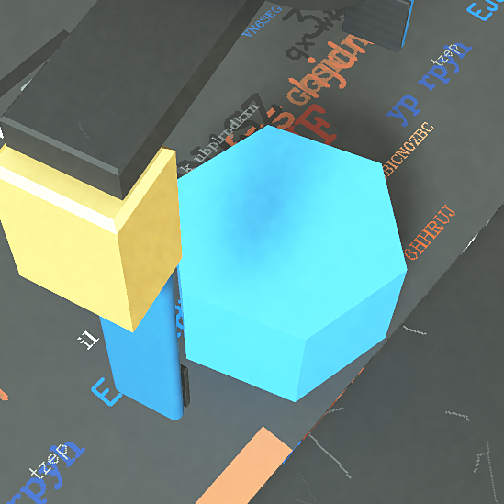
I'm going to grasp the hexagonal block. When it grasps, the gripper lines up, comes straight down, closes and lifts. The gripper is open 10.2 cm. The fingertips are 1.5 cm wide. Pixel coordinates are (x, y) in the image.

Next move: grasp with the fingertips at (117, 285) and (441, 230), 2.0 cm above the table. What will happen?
It's held firmly, and lifts cleanly.
